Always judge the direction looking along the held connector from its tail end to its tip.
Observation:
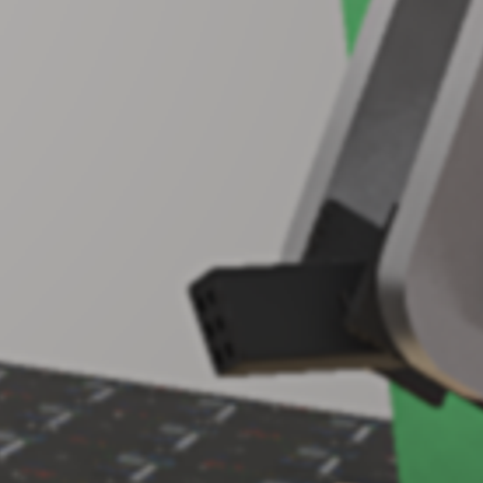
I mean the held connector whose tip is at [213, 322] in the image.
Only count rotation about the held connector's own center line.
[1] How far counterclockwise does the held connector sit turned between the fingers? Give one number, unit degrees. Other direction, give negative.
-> -21
